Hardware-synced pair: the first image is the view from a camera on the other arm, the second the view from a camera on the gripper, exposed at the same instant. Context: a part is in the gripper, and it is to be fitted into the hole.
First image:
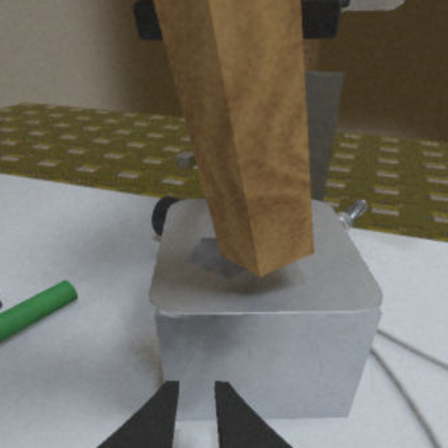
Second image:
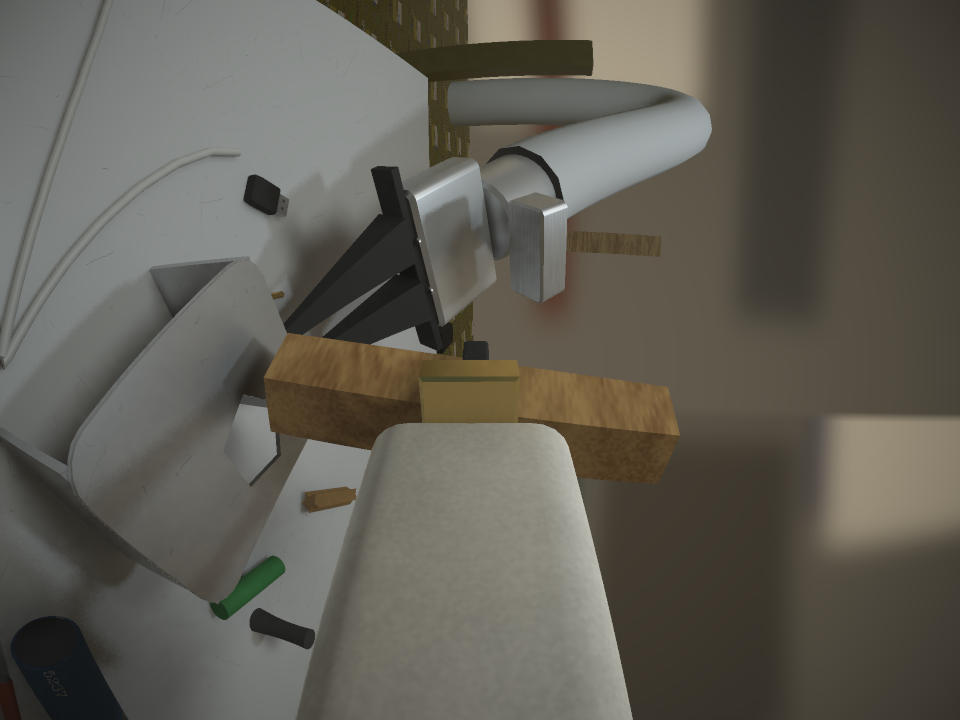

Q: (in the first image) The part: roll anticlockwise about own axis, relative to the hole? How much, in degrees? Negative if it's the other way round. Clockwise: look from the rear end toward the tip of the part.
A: -15
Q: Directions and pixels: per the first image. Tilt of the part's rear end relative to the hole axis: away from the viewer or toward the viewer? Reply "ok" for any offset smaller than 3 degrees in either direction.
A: Toward
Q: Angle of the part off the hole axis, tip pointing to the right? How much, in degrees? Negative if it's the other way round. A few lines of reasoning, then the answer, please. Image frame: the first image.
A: Tip at [268, 244]
50 mm back along its center line: [247, 108]
If it were straight, that would be at [280, 100]
The difference has a component of 32.9 px to the left
At about 3.28 px/mm, that's 32.9 / 3.28 = 10.0 mm
Its rear end leans asin(10.0 / 50) = 12° that way, so its tip points to the right
Answer: 12
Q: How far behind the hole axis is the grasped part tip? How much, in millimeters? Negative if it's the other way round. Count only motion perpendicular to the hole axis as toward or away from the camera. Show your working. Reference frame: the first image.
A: The first image: tip at [268, 244], hole at [226, 253]
The second image: tip at [284, 383], hole at [256, 438]
Let g be the gap along the axis, d the offset away from the first image's camera, and s the offset to the right in the first image
s ≈ 17.2 mm
In the first image it looks 3.7 mm out along the axis: 0.87 g + 0.49 d - 0.03 s = 3.7
In the second image it looks 7.2 mm out along the axis: 0.78 g - 0.39 d - 0.49 s = 7.2
Solving: g = 12.9 mm, d = -14.3 mm
Answer: -14.3
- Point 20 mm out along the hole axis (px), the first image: [226, 211]
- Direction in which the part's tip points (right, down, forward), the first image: [0.19, 0.69, 0.70]
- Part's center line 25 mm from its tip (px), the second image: [347, 394]
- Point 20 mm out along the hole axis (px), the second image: [296, 445]
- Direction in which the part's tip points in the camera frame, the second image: [-0.99, -0.14, -0.03]
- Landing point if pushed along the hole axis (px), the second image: [258, 380]
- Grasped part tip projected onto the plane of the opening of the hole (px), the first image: [266, 272]
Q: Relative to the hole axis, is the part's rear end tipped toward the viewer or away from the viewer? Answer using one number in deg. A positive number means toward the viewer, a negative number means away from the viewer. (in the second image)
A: -13
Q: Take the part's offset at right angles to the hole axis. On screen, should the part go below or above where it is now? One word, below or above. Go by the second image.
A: below
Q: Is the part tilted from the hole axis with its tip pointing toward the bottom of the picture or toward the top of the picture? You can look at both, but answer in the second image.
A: Up
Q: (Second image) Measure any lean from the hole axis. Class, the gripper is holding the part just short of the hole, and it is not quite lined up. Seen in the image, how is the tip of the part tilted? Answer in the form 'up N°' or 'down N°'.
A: up 3°
